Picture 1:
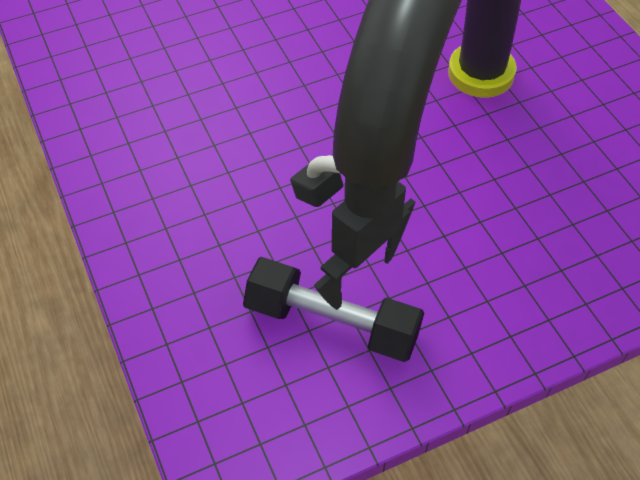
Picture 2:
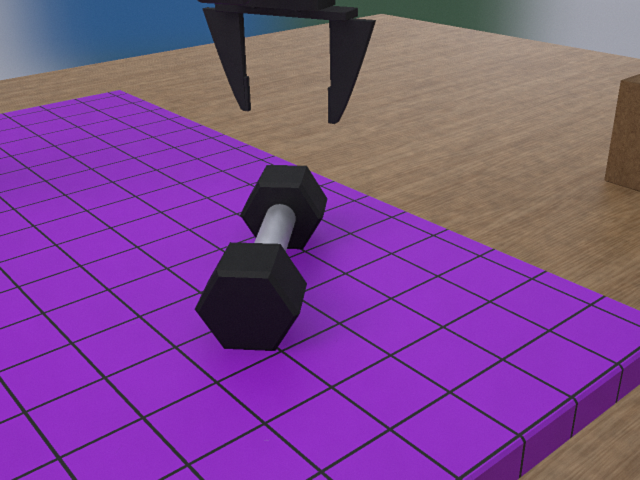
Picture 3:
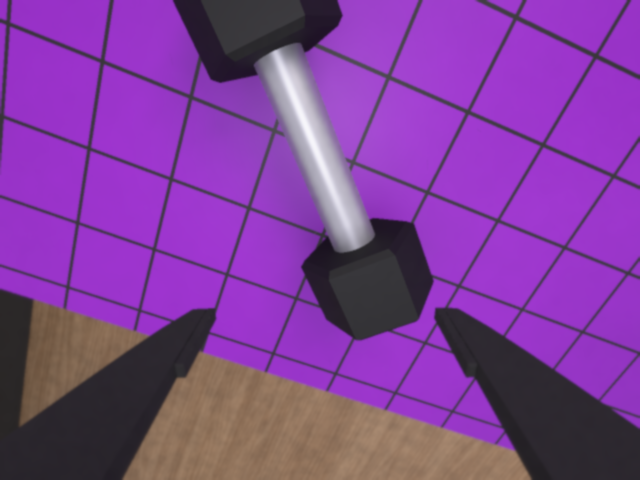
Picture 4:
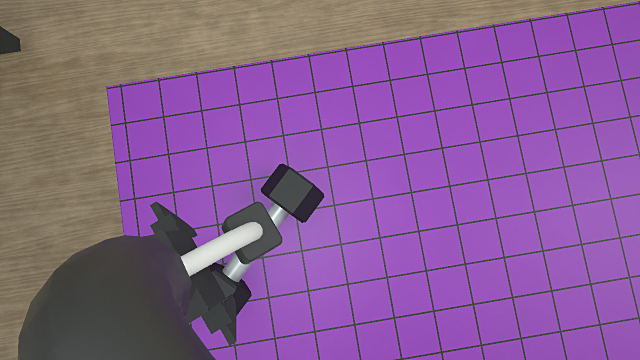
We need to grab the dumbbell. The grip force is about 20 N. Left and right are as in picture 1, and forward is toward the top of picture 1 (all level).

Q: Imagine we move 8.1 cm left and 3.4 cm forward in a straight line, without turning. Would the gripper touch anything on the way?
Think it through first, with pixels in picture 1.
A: Path of the gripper's tip: (363, 283) to (282, 255)
Height above the table: 11.8 cm to 11.8 cm
Nothing is in the way.
Answer: No
